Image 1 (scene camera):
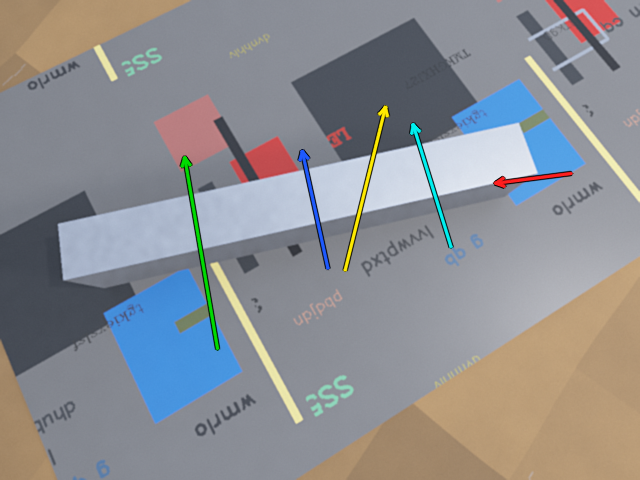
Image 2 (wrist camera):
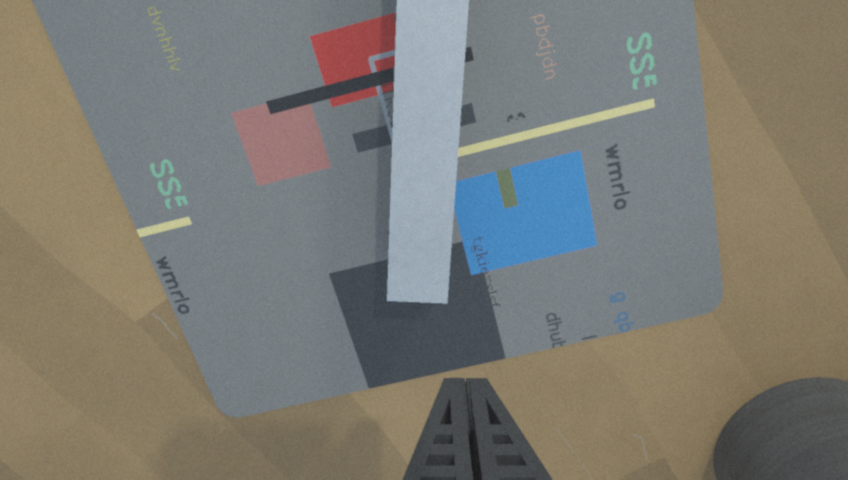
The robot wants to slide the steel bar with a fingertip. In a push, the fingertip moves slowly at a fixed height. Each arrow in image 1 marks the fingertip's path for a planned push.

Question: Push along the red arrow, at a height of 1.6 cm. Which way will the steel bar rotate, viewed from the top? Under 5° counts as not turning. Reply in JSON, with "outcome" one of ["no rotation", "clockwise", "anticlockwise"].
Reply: {"outcome": "no rotation"}
